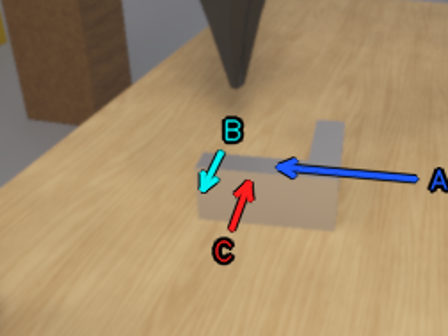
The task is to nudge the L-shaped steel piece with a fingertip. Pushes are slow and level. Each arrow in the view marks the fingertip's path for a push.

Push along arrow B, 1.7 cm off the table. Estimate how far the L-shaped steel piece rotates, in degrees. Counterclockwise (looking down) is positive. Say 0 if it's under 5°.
19
